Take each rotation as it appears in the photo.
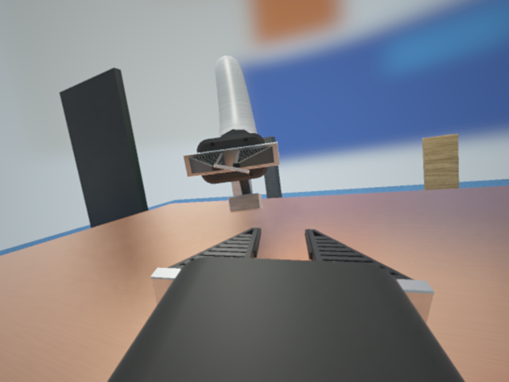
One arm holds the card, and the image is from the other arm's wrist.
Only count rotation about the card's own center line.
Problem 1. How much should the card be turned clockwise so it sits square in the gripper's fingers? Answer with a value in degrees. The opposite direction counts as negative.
-18
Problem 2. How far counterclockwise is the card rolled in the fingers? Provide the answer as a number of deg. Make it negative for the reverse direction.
-18
